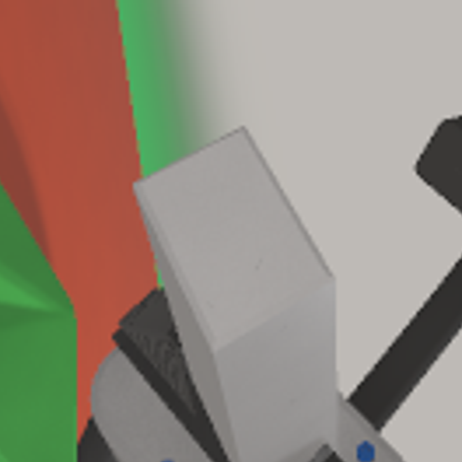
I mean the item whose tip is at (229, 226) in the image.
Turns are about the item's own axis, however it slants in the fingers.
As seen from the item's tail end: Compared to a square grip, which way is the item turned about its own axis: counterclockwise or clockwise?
Counterclockwise
